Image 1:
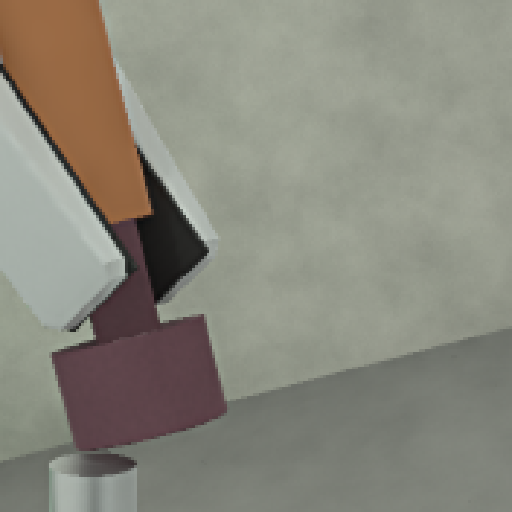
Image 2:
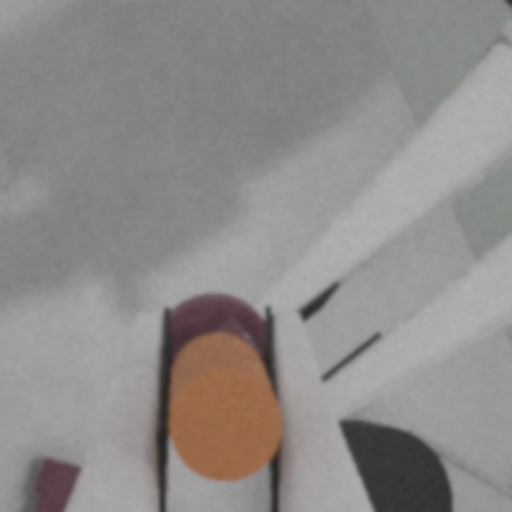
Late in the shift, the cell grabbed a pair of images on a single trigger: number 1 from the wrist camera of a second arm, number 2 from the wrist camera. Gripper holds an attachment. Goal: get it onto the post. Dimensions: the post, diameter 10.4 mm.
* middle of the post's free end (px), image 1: (92, 464)
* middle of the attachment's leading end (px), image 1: (151, 430)
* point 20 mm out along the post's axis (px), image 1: (90, 298)
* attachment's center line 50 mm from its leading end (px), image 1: (49, 27)
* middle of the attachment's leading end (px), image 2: (213, 353)
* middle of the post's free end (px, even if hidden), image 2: (267, 371)
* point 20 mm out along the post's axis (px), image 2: (271, 354)
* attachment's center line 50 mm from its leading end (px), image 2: (223, 412)
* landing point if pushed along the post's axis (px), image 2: (213, 356)
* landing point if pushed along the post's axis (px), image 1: (151, 451)
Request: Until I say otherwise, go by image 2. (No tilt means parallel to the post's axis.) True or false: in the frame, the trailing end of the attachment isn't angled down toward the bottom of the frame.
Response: False
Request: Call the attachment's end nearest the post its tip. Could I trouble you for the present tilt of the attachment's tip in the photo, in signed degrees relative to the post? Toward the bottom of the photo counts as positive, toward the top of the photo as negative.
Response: -16°
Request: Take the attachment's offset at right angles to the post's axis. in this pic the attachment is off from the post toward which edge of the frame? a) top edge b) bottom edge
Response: a
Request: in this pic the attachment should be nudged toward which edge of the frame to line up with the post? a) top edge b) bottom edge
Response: b
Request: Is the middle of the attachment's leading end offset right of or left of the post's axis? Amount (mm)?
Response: left, 8.5 mm
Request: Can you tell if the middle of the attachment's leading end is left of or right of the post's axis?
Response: left
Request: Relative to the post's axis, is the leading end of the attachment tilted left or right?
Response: left
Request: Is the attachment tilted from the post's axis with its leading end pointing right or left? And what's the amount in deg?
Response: left, 2°
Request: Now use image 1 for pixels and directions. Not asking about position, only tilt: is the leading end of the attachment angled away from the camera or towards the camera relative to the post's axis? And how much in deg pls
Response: towards, 9°
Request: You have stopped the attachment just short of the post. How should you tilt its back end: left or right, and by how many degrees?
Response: Right, 14°
